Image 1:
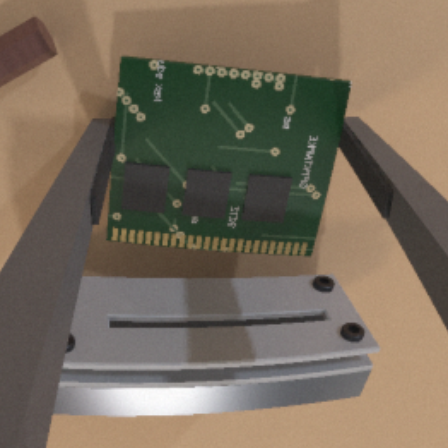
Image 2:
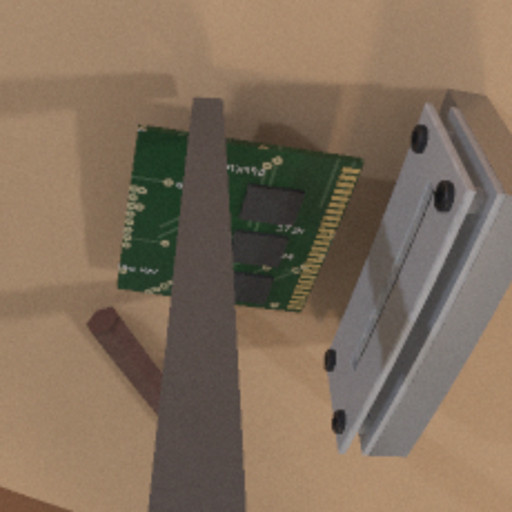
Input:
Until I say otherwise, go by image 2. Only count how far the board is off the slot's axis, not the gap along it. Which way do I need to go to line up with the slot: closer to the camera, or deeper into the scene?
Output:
Closer to the camera.
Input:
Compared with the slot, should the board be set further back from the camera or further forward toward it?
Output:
Further forward
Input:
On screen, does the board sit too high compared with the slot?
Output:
Yes
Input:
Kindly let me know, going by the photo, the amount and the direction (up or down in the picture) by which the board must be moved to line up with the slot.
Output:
Down, 8 mm
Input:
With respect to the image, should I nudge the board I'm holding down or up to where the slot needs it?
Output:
down
